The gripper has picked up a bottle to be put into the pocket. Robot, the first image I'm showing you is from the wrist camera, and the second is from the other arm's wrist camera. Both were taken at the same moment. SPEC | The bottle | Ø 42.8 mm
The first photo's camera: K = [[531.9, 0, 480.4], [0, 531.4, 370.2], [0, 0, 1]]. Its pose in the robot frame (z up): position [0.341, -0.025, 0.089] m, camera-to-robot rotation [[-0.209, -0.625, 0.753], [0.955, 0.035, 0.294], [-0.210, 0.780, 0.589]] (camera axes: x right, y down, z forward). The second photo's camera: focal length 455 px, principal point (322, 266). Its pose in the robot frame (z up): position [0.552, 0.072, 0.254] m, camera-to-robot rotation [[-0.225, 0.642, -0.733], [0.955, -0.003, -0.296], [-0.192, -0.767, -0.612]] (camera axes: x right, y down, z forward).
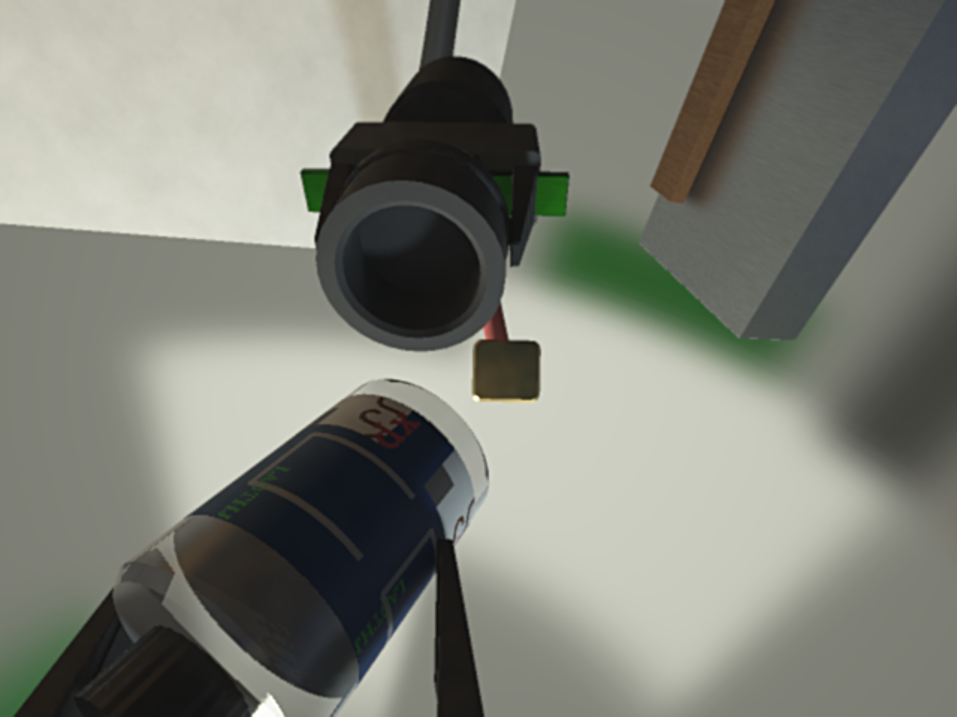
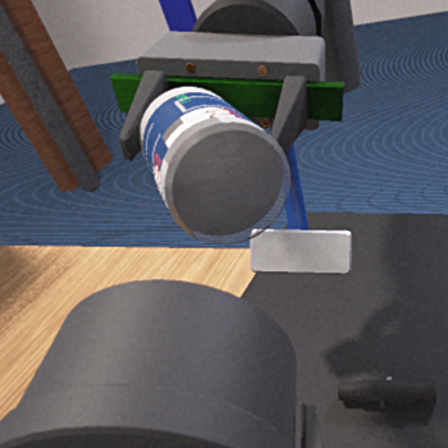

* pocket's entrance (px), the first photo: (411, 275)
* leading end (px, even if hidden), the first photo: (416, 450)
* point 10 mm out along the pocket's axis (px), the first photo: (406, 291)
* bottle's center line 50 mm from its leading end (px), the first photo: (265, 607)
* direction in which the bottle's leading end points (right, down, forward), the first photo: [0.45, -0.45, 0.78]
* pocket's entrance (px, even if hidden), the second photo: (182, 364)
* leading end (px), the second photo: (232, 189)
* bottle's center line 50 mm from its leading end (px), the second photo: (198, 147)
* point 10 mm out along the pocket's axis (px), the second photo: (189, 335)
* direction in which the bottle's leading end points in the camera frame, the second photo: [0.43, 0.48, -0.76]
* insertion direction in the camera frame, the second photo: [0.02, 0.65, -0.76]
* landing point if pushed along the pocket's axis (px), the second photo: (202, 314)
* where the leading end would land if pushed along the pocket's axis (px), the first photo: (439, 325)
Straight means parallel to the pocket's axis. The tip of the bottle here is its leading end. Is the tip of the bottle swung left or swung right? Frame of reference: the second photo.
It's swung right.
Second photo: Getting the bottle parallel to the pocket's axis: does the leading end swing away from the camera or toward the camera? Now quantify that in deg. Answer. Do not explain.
away, 16°
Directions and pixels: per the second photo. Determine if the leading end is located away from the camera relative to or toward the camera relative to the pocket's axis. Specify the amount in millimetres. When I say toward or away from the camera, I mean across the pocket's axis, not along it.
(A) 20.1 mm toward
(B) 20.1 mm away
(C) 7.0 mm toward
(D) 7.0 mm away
A
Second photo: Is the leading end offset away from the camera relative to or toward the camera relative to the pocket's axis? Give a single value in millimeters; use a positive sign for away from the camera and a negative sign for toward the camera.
-20.1
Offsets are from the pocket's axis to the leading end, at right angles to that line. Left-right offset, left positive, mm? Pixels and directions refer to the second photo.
-1.8 mm
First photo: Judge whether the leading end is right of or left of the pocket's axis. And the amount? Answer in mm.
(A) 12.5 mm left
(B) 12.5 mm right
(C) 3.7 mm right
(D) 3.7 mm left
B
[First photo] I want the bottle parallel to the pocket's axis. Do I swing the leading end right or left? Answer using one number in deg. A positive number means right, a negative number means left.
-26
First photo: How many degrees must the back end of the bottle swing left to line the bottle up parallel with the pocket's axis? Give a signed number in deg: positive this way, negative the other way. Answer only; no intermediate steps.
-26
